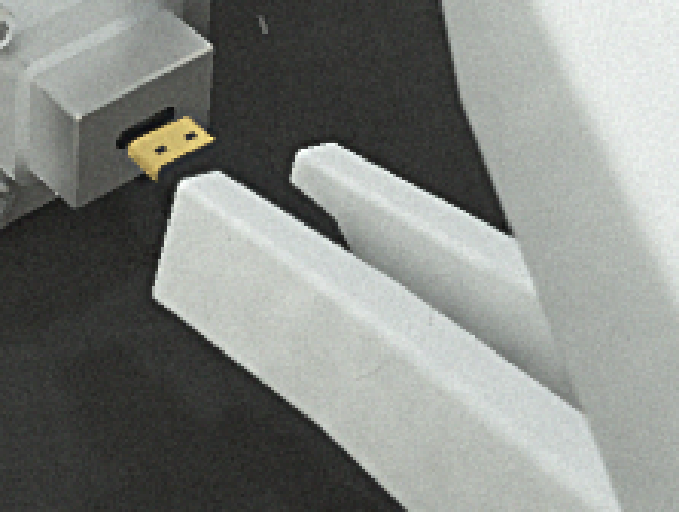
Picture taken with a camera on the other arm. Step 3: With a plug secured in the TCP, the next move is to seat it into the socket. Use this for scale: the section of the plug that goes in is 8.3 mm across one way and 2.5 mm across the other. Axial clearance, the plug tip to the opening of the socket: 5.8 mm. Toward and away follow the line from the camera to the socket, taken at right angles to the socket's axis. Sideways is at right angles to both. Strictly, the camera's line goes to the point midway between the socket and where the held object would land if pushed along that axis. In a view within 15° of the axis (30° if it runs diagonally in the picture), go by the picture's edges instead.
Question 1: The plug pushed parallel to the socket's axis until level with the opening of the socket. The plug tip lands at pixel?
[124, 107]
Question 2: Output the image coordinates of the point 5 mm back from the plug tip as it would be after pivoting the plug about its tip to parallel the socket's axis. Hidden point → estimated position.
[189, 162]
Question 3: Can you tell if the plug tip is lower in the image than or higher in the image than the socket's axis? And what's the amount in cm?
Higher, 0.02 cm
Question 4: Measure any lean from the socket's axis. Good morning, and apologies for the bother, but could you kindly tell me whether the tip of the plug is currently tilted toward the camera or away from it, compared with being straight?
Away
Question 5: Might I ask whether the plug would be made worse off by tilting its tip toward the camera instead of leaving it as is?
No
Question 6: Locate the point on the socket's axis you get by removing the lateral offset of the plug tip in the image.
[179, 157]
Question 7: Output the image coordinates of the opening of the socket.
[145, 128]
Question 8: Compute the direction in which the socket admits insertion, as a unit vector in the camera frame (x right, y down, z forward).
[-0.62, -0.45, 0.64]
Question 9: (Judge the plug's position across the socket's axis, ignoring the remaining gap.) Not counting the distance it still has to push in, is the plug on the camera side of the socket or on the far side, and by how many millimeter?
On the camera side, 5.8 mm.
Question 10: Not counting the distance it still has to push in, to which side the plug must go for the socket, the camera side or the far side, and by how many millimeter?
To the far side, 5.8 mm.
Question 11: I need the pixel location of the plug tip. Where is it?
[158, 136]
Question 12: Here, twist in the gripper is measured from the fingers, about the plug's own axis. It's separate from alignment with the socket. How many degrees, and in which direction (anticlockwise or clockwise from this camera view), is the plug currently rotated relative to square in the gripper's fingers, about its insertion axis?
21°, anticlockwise
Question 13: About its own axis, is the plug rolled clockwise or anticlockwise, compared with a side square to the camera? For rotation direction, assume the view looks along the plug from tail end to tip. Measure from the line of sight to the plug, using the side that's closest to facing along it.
Clockwise
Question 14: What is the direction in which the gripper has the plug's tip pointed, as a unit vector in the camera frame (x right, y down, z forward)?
[-0.53, -0.39, 0.75]
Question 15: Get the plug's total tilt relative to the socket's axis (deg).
9 degrees
